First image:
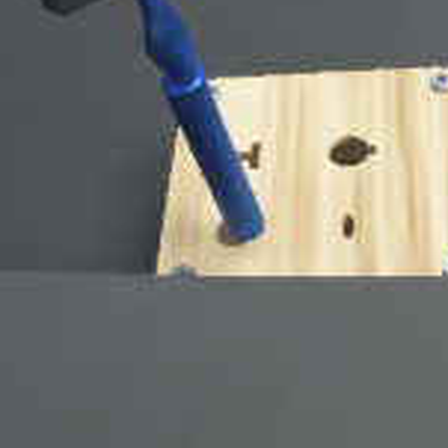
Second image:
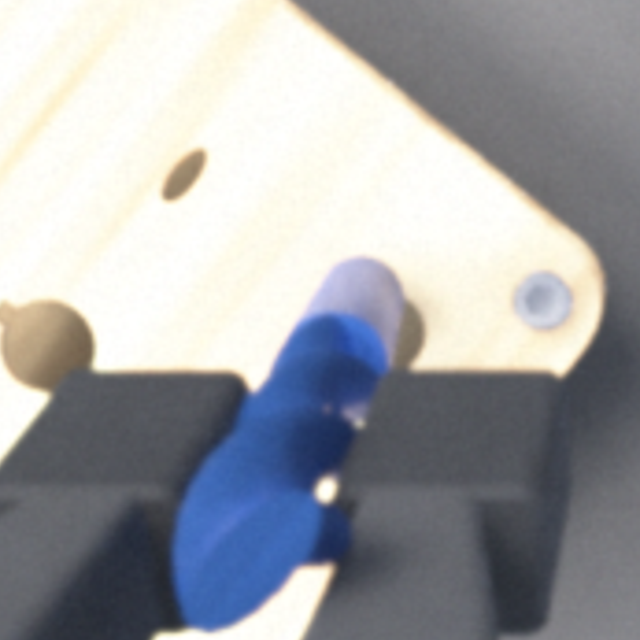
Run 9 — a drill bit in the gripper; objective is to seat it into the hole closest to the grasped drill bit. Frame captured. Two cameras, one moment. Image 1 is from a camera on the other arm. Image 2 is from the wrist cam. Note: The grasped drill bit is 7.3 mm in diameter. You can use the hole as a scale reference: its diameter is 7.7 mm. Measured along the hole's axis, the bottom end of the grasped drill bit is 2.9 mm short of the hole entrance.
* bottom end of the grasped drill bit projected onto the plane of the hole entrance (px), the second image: (367, 293)
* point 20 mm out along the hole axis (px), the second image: (348, 350)
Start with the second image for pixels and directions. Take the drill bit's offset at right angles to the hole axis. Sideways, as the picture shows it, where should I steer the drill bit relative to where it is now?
Further right
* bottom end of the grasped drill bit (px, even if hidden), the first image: (248, 229)
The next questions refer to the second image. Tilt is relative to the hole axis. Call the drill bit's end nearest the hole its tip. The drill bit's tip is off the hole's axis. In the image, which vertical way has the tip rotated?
Up
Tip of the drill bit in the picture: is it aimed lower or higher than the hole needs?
higher
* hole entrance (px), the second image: (383, 333)
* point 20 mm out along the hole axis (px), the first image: (216, 161)
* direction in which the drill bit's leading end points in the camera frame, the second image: [-0.15, -0.19, 0.97]
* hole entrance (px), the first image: (234, 231)
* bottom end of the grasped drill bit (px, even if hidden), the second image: (362, 294)
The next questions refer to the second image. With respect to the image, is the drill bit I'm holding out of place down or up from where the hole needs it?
up
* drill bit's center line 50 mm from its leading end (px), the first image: (162, 33)
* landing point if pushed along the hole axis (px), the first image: (251, 238)
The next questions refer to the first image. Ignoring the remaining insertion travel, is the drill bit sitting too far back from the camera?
No.
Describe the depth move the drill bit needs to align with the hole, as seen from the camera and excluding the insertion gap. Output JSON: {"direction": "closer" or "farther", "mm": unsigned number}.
{"direction": "farther", "mm": 2.7}
